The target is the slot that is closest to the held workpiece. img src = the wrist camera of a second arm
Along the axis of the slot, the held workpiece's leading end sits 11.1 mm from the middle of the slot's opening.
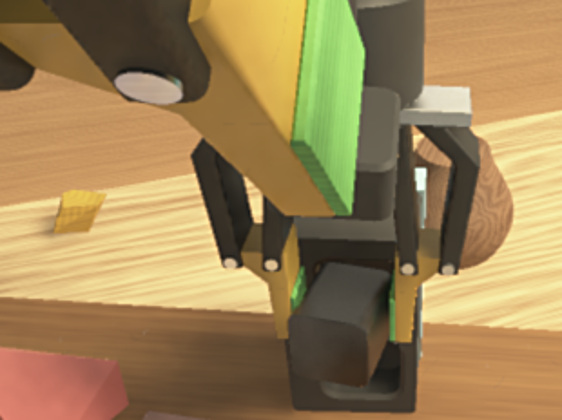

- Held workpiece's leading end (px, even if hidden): (357, 296)
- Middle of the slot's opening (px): (358, 295)
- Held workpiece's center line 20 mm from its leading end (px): (342, 325)
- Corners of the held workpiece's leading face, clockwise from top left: (321, 260), (393, 272), (393, 330), (324, 319)
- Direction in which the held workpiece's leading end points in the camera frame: [0.19, -0.52, 0.83]
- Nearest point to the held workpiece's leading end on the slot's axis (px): (356, 311)
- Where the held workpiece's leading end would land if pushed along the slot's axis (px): (360, 279)
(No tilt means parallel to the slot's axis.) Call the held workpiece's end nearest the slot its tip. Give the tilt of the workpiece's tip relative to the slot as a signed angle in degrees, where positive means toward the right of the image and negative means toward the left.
+12°
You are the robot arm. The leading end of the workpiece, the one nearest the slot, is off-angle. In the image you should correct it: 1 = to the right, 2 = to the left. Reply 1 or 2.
2
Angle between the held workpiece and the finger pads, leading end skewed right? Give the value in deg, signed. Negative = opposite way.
12
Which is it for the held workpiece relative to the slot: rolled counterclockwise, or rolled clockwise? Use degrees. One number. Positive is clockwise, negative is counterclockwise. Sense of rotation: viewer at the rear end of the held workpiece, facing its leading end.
0
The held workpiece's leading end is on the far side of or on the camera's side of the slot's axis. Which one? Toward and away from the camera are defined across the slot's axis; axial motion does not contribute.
Camera's side
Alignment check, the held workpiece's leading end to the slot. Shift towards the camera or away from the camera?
Away
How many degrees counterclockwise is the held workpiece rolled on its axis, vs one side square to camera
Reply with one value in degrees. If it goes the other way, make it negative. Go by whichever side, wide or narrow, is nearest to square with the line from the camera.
23
